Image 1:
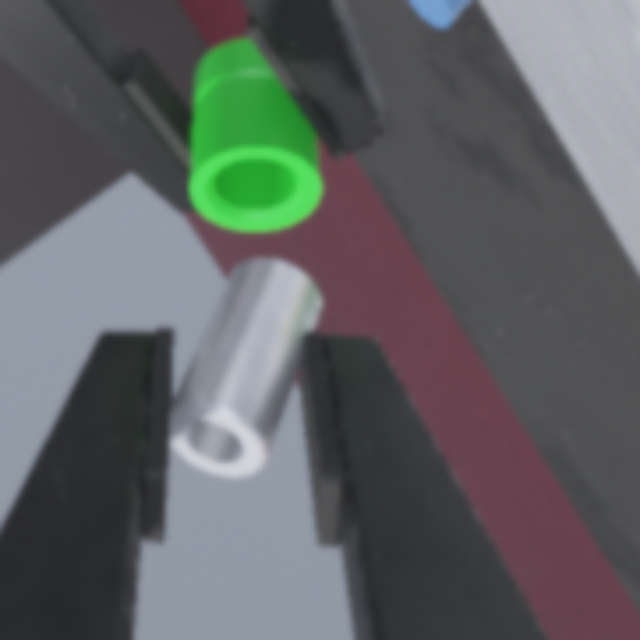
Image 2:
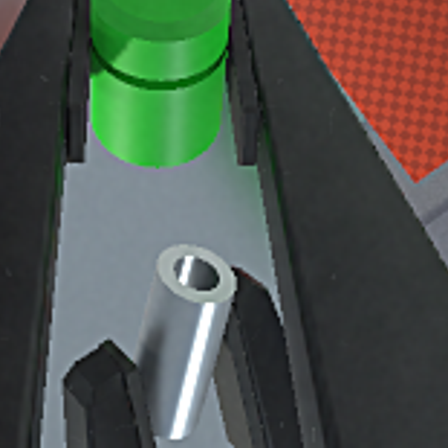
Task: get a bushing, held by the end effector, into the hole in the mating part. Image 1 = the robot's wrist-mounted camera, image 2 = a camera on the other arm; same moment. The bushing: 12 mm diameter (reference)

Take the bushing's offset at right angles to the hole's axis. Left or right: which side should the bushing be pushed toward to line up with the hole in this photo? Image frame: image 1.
left
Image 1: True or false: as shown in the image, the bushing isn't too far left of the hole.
True
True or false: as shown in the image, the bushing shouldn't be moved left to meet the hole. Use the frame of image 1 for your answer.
False
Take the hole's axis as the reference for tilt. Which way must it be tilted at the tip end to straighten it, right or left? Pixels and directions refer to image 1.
left
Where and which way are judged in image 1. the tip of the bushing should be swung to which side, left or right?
left
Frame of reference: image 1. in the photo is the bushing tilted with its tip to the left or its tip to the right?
right
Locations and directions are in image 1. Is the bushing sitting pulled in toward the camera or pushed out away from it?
Pulled in toward the camera, 10 mm.
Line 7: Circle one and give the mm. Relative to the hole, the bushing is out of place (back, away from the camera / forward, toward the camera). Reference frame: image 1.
Forward, toward the camera, 10 mm
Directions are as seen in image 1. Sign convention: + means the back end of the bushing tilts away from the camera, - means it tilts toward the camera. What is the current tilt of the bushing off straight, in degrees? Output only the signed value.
-9
